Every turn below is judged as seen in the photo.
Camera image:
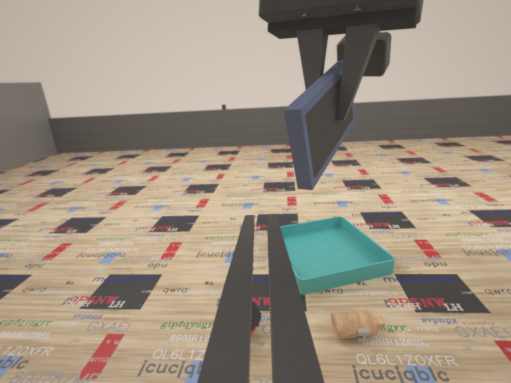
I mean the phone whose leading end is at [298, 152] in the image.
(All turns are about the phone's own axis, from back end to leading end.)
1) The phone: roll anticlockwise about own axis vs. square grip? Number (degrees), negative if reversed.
4
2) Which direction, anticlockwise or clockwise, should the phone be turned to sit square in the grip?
clockwise
